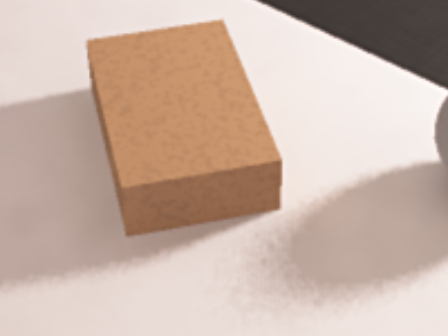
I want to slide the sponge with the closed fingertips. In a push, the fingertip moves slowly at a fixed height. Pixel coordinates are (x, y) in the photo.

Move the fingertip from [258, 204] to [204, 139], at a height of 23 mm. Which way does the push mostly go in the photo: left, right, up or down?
up

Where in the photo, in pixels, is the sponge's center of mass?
[178, 120]

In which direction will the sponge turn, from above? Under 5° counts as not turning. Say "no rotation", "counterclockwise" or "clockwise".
no rotation
